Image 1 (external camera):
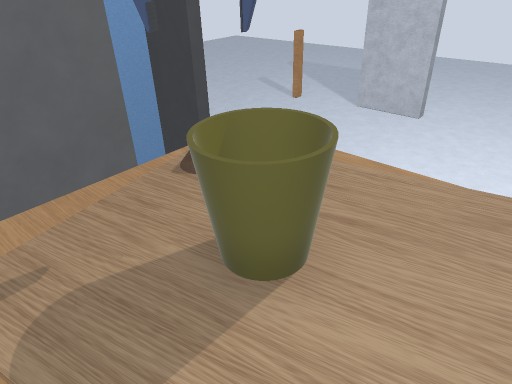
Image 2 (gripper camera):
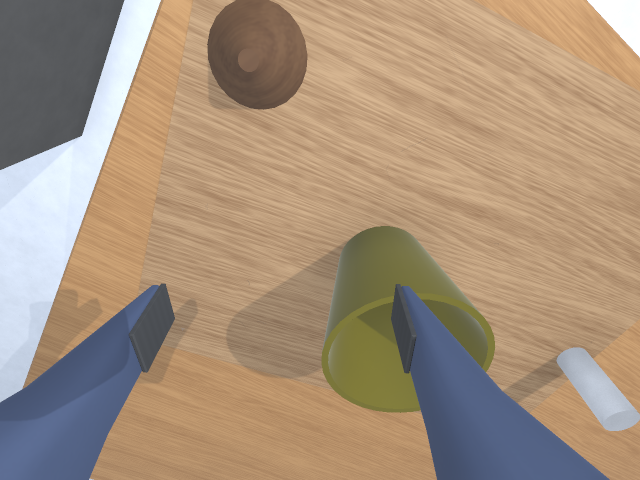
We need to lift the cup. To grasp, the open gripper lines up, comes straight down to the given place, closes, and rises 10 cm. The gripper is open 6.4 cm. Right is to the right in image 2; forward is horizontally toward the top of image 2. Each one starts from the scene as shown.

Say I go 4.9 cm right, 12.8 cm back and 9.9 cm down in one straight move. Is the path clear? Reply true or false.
false

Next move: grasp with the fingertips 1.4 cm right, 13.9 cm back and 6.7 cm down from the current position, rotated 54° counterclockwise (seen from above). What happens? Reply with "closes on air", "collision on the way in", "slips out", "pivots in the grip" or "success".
collision on the way in
